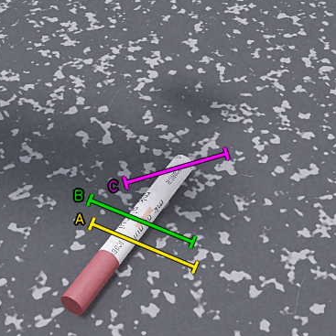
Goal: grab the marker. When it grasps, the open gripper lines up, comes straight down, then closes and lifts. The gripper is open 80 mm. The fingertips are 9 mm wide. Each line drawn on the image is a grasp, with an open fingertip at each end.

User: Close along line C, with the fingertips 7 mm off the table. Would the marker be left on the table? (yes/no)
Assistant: yes
